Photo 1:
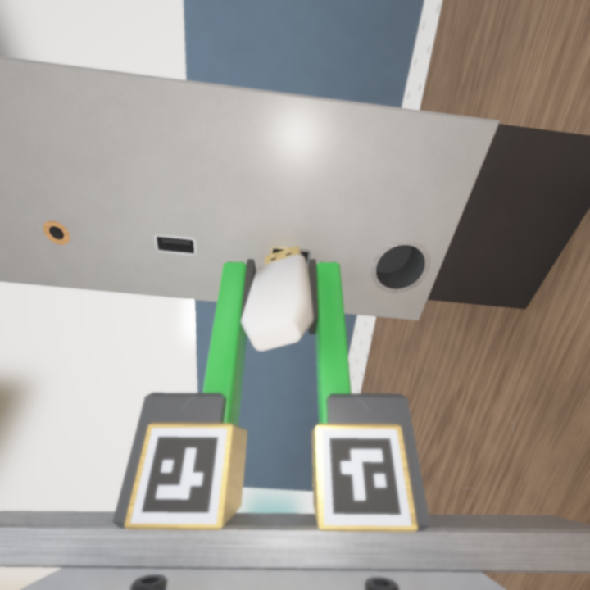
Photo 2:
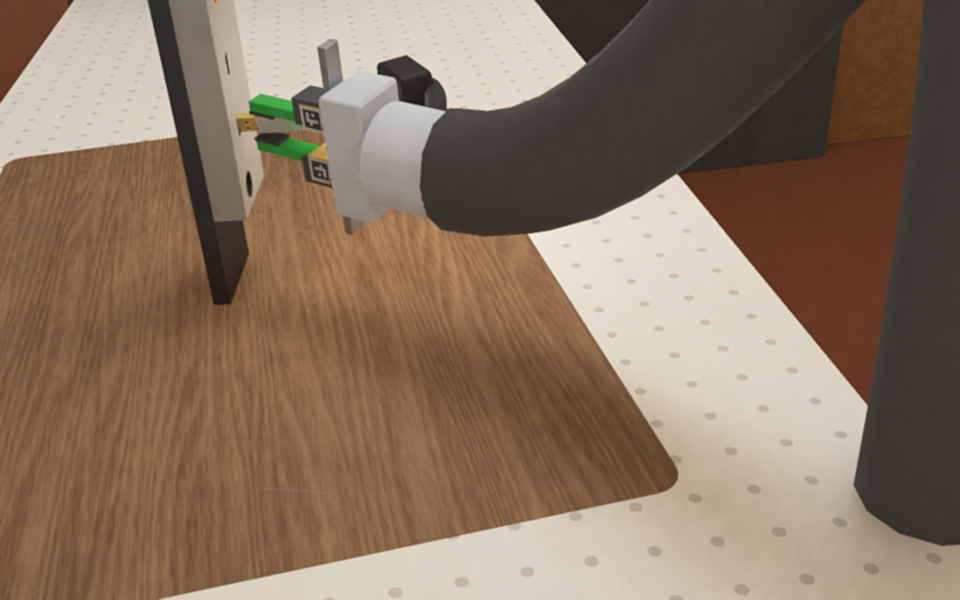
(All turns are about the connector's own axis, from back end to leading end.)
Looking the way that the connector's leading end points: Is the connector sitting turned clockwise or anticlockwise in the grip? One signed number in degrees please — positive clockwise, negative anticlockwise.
-19
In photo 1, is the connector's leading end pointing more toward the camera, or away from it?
Away
